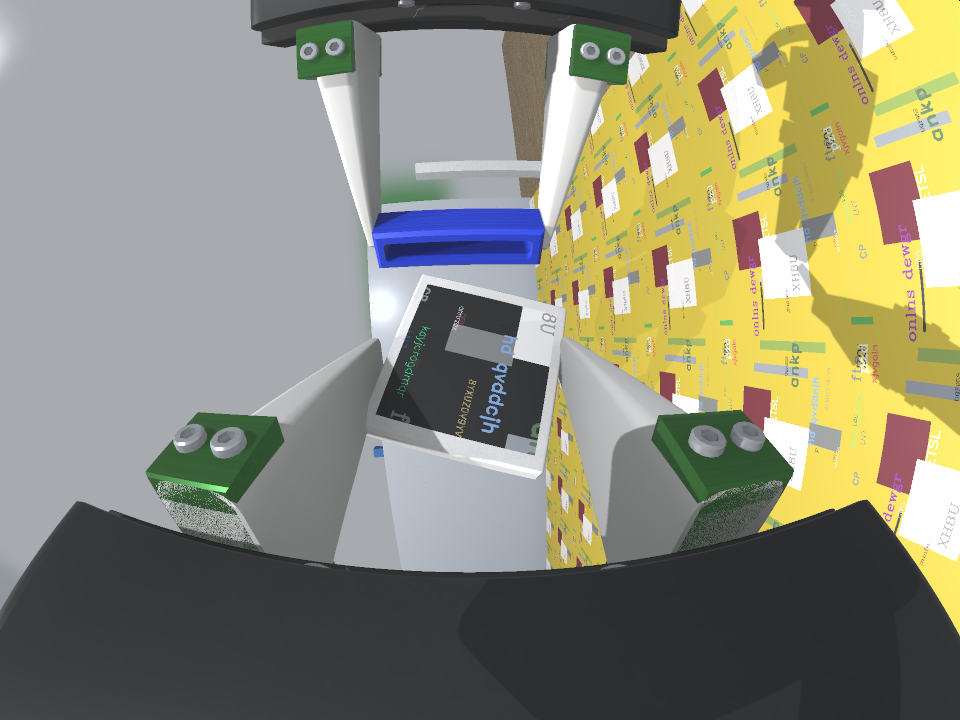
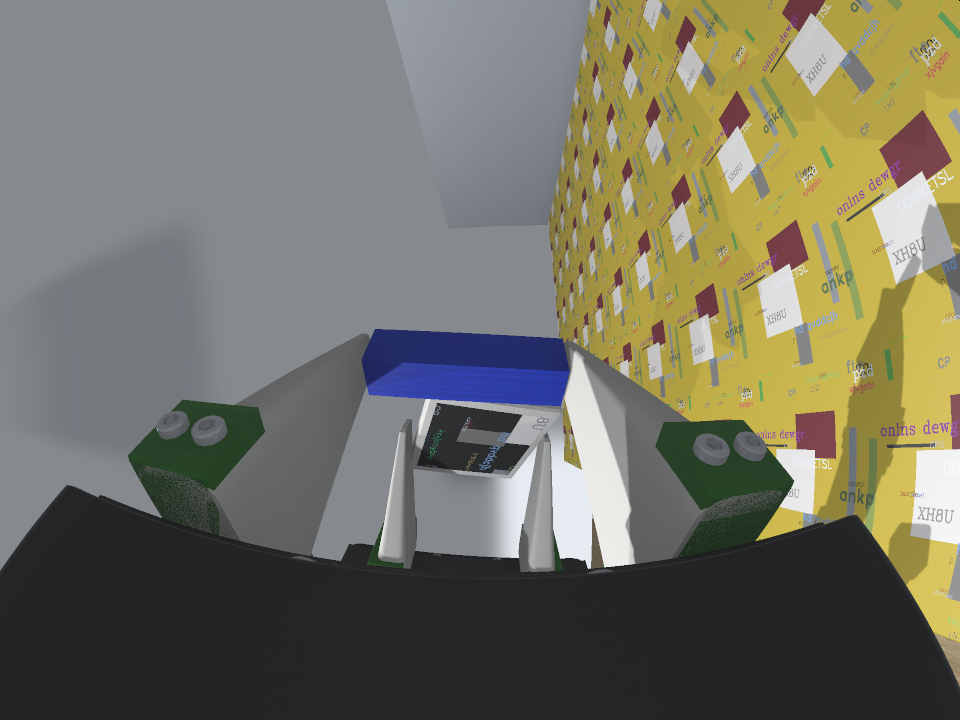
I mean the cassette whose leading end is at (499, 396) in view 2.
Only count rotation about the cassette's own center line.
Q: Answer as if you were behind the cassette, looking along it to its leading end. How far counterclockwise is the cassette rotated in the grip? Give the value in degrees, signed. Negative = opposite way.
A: -5.4
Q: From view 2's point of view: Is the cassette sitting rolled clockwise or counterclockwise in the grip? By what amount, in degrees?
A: 5.4° counterclockwise
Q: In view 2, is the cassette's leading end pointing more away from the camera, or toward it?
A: Toward
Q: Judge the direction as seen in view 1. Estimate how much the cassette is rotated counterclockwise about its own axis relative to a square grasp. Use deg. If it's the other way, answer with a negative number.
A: -5.4
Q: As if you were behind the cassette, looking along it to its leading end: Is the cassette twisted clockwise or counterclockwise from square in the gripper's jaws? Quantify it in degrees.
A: 5.4° clockwise
